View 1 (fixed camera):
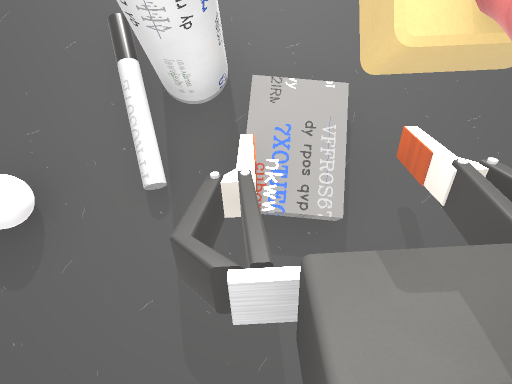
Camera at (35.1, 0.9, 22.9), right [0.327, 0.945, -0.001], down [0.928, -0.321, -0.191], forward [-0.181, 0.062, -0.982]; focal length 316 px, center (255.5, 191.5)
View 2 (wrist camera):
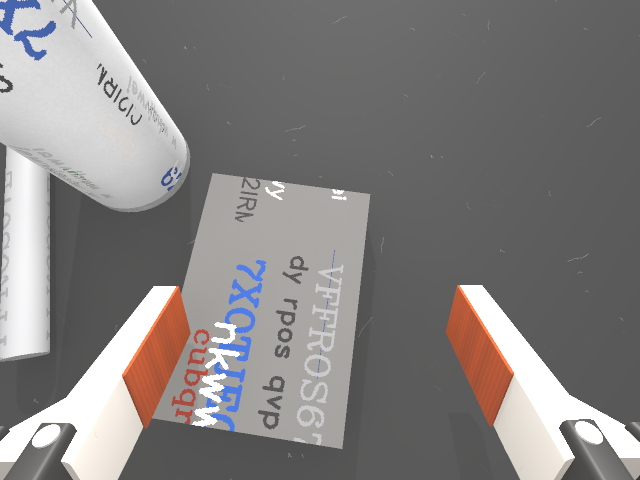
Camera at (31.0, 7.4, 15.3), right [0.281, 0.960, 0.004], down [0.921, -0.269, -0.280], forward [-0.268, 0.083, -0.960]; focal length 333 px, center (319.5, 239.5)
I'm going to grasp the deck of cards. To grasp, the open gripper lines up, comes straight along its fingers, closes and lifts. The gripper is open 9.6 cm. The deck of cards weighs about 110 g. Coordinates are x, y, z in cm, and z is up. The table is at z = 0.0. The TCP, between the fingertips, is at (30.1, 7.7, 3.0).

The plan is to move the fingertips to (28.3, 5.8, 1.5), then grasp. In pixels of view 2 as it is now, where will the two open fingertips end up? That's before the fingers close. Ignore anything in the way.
(148, 283) and (380, 282)

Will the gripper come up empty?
No.
